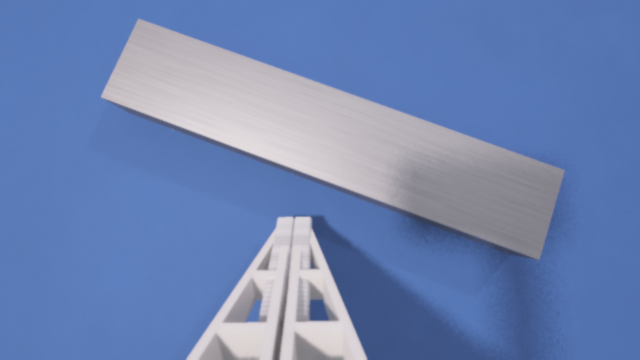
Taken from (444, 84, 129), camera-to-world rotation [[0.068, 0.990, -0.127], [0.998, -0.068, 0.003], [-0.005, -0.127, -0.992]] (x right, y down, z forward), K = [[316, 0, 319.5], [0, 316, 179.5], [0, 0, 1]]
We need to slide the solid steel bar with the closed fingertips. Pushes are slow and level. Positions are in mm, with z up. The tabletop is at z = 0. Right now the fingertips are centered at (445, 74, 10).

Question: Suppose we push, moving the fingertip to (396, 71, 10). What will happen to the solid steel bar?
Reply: It slides, and turns clockwise by about 15° (seen from above).

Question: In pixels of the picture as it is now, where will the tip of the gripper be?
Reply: (280, 100)
